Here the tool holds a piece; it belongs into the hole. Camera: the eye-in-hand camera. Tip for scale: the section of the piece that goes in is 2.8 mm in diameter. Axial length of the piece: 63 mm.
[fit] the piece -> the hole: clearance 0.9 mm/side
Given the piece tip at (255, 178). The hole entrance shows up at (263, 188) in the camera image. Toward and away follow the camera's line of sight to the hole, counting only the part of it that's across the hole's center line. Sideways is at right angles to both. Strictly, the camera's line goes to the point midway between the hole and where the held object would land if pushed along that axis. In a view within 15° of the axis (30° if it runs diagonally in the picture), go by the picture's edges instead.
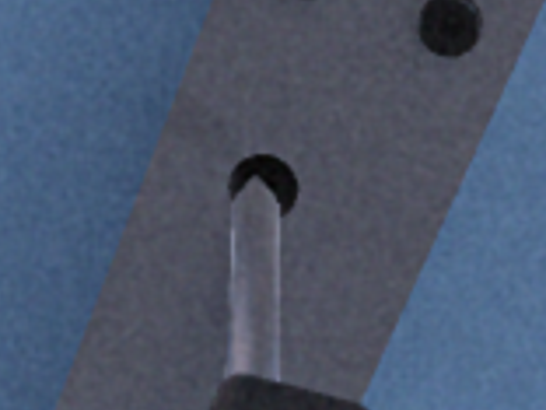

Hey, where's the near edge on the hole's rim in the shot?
(276, 157)
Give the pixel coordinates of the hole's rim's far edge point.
(250, 218)
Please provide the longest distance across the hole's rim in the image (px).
71 px
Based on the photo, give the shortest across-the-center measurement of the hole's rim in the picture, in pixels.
66 px
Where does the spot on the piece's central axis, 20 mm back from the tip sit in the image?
(253, 331)
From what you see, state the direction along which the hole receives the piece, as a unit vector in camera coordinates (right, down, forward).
[0.14, -0.37, 0.92]
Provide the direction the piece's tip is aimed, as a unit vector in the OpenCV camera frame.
[0.01, -0.48, 0.88]
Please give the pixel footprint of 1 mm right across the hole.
15.4
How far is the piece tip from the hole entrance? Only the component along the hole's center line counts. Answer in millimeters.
1.3 mm
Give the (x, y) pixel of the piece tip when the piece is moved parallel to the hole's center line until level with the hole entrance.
(258, 171)
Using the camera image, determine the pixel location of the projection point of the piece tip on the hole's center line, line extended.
(260, 194)
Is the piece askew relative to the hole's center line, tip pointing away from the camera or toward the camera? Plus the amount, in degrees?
toward, 3°
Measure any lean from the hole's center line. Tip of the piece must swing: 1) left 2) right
2
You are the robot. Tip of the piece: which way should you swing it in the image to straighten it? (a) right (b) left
a
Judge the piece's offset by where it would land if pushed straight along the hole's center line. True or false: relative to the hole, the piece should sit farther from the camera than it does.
True
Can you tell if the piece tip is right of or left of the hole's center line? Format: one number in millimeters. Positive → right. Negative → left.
-0.7
